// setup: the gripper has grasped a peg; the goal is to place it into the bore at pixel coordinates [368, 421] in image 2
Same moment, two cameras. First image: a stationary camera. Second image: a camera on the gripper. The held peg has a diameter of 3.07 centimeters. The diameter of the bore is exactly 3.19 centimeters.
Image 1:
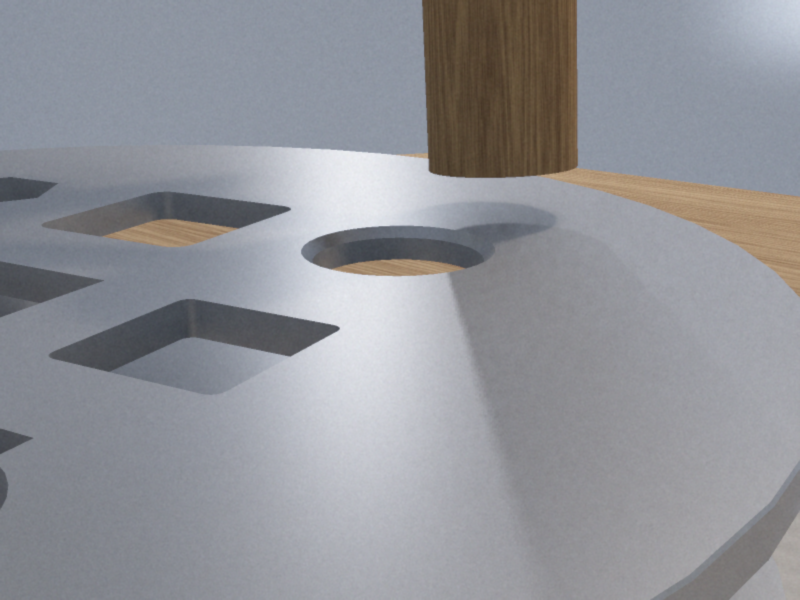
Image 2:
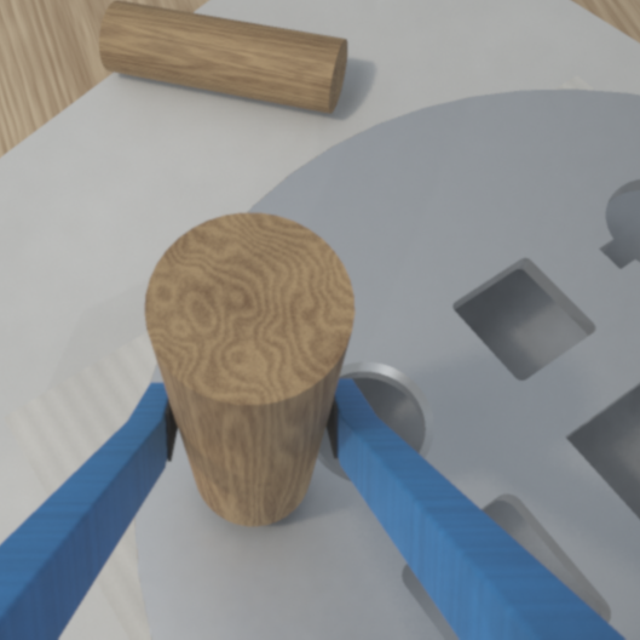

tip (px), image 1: [502, 167]
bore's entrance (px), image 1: [398, 248]
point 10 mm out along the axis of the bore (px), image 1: [397, 195]
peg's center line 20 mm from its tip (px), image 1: [500, 69]
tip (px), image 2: [252, 466]
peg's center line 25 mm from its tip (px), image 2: [252, 441]
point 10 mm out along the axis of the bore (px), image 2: [372, 408]
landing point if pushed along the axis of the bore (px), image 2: [253, 476]
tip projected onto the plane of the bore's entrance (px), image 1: [501, 213]
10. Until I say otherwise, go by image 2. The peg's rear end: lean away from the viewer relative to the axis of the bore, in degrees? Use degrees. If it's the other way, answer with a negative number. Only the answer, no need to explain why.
-4.2
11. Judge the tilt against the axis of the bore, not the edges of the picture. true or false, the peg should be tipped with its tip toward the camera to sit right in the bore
true
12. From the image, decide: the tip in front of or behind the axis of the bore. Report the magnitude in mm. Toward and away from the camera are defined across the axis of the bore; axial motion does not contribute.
in front, 21.4 mm
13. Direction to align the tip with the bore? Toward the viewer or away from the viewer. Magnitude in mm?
away, 21.4 mm
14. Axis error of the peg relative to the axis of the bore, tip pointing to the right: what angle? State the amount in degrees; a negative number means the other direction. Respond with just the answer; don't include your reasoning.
-1.1
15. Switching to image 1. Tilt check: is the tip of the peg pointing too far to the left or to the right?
right
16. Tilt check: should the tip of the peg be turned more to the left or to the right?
left
